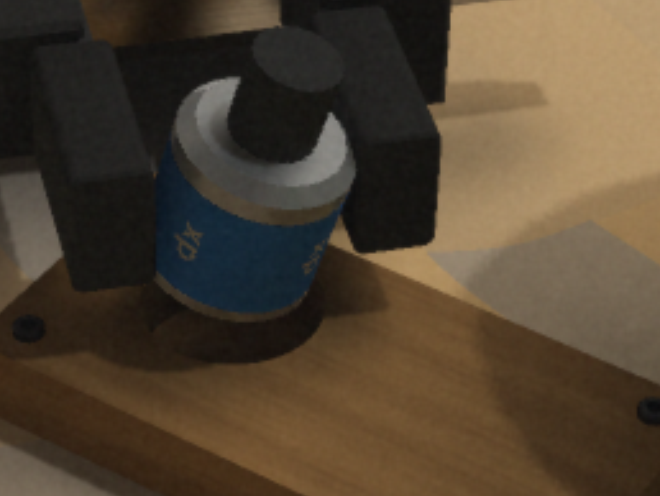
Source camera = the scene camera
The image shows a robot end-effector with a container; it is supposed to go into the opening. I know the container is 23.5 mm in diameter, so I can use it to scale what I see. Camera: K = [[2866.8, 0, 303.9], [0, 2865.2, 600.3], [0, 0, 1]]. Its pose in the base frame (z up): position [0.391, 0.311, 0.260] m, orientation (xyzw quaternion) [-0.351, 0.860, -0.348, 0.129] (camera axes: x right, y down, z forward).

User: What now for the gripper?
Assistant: Tilt the container's top 15 degrees left and 4 degrees away from the camera, pivoting on its bottom. Shift the container 1.6 mm right. Then push it straight in.
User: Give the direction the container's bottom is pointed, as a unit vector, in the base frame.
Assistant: [0.23, 0.13, -0.96]
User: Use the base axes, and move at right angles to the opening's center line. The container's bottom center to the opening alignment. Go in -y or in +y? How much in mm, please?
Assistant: -y, 1.0 mm
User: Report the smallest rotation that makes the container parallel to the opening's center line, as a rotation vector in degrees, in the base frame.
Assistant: [-8, 14, 0]
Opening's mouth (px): [232, 302]
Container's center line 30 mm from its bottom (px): [284, 96]
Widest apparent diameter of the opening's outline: 186 px
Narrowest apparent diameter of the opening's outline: 121 px
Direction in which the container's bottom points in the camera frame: [-0.28, 0.61, 0.74]
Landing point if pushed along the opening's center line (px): [220, 301]
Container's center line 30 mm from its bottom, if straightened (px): [221, 78]
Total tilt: 16 degrees
